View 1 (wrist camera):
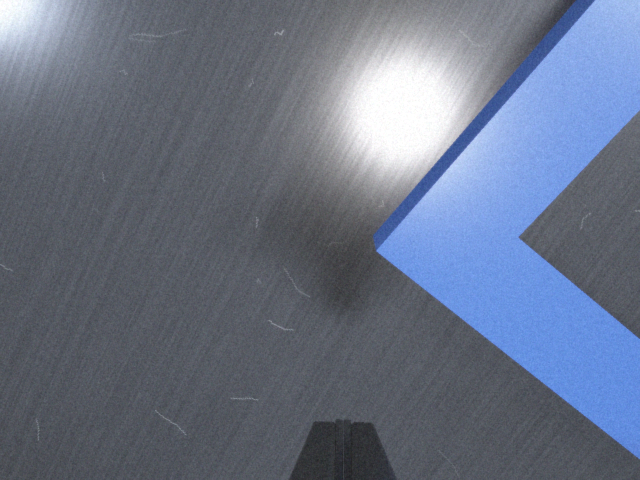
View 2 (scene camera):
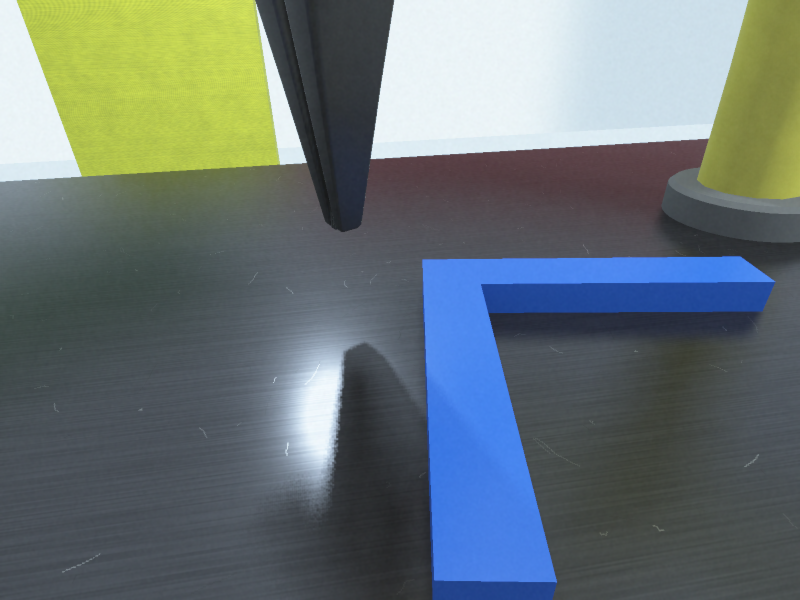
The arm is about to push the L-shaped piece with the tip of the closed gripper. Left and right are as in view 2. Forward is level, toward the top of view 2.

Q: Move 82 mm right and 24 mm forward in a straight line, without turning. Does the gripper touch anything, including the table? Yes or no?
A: No
